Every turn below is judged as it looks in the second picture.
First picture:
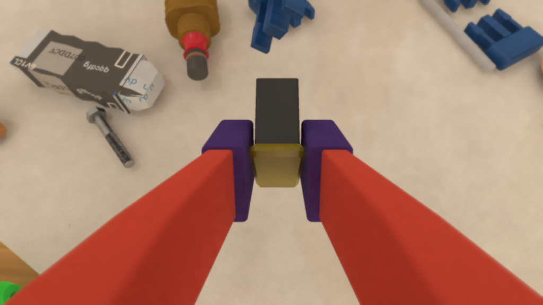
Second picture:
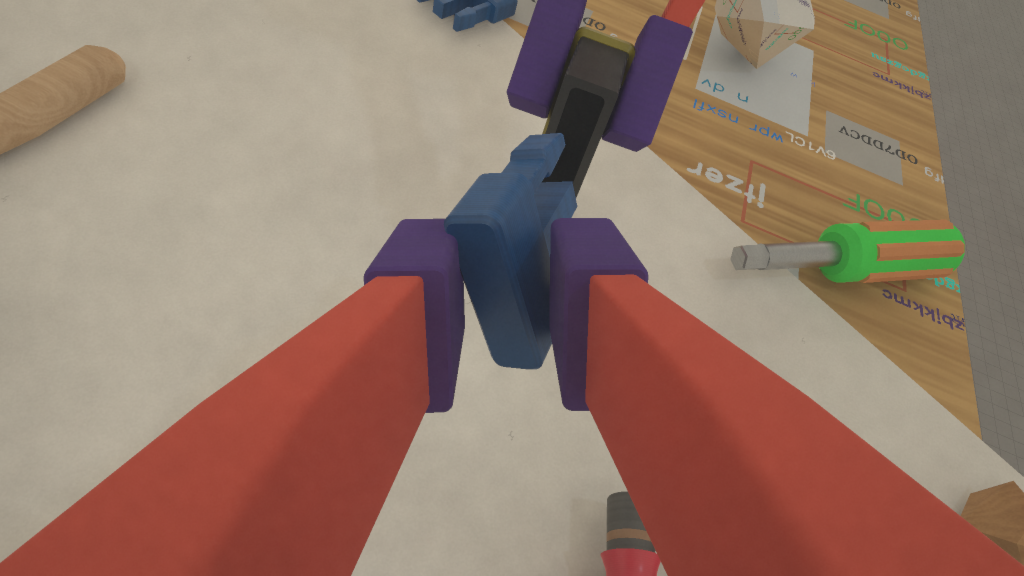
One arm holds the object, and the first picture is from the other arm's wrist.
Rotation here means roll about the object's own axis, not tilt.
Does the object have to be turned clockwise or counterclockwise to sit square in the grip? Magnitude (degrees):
Clockwise, 15.1°
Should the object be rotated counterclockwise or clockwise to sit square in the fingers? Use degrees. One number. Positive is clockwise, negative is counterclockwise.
15.1
